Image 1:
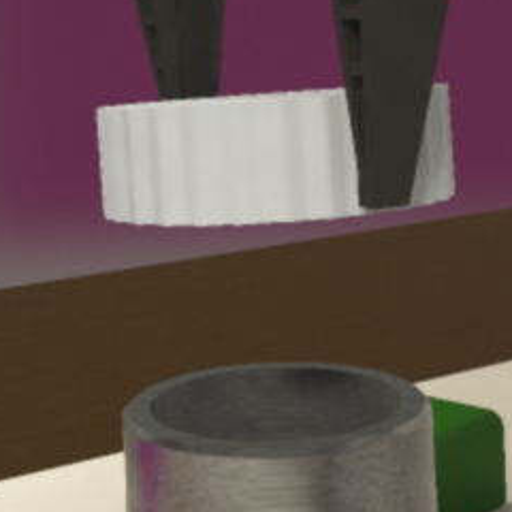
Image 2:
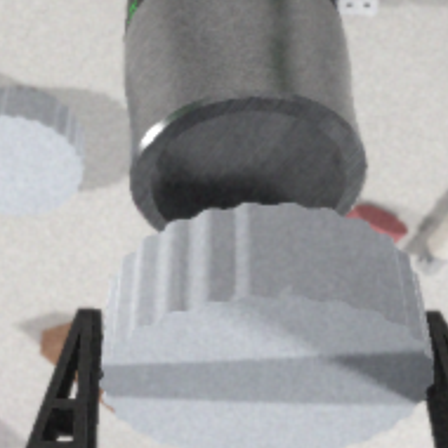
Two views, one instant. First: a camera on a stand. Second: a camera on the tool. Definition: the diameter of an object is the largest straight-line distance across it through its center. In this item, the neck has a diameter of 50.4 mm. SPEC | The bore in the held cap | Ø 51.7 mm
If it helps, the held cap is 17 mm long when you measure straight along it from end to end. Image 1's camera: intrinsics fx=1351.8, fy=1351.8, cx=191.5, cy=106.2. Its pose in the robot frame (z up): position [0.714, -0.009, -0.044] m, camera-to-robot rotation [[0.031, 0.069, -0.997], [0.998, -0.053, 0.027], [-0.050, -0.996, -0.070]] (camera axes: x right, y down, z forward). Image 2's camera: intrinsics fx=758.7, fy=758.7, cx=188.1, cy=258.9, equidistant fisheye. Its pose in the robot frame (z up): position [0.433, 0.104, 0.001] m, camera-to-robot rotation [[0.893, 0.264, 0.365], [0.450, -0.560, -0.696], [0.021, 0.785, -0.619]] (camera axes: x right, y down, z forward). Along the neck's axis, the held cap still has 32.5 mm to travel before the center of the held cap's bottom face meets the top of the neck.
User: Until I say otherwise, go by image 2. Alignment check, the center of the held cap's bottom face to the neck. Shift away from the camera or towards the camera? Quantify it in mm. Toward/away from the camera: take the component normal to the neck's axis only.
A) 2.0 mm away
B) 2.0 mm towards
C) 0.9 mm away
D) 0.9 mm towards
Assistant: A

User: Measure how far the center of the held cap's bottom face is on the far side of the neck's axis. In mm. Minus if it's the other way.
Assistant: -2.0

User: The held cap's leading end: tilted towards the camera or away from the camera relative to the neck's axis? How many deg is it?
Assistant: away, 0.7°

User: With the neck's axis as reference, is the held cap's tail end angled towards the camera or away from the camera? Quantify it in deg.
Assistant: towards, 0.7°

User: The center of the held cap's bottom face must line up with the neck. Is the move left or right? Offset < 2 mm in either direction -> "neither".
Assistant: neither

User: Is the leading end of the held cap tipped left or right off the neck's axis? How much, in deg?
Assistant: right, 2.9°
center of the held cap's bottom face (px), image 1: (278, 202)
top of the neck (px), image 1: (275, 401)
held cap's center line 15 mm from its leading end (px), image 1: (271, 110)
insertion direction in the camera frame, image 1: [0.05, 1.00, 0.07]
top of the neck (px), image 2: (249, 186)
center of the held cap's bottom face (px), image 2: (264, 308)
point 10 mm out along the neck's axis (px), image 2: (253, 222)
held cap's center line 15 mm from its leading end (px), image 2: (266, 381)
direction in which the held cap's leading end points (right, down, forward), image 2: [0.03, -0.78, 0.62]
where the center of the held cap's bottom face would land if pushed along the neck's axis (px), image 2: (251, 179)
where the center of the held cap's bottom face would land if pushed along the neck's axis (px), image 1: (287, 399)

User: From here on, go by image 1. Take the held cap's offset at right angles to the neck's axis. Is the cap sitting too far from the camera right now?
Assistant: Yes

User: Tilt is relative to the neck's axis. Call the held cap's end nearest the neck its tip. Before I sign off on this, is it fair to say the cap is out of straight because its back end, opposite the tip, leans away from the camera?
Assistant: Yes

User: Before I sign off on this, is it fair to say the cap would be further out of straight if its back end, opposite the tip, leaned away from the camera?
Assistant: Yes

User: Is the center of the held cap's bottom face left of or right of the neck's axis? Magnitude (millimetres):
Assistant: right, 1.9 mm

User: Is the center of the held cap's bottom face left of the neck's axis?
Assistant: no
